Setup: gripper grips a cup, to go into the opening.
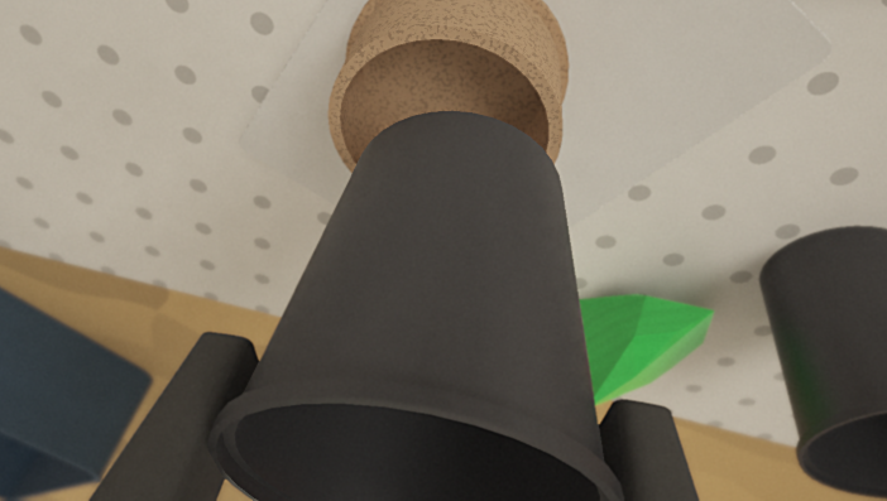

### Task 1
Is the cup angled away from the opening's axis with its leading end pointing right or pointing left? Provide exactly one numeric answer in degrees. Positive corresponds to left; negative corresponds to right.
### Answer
0

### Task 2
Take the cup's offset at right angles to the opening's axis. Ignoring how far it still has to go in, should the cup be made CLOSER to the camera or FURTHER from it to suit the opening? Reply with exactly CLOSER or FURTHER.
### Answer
CLOSER

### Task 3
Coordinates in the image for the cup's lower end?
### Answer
(456, 197)

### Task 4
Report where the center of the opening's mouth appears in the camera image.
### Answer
(441, 135)

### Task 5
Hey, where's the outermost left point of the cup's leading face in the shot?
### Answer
(355, 178)

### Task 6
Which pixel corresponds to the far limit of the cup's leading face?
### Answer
(442, 261)

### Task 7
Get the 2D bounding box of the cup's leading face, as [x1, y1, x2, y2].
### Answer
[356, 111, 561, 264]

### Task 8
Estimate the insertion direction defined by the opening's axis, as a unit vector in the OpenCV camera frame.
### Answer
[0.16, -0.68, 0.71]

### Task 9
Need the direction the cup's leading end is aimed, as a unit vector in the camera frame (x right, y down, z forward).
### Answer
[0.16, -0.68, 0.71]

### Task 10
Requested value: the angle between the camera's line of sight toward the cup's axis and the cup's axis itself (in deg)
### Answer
43 degrees

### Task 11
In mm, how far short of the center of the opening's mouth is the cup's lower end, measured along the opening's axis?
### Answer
17.0 mm

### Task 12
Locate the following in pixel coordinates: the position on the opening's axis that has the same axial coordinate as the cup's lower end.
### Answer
(430, 189)

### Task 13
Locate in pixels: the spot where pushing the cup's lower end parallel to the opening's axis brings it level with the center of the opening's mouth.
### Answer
(464, 142)

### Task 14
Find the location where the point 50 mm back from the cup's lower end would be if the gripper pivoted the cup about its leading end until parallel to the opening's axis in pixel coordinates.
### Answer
(412, 467)
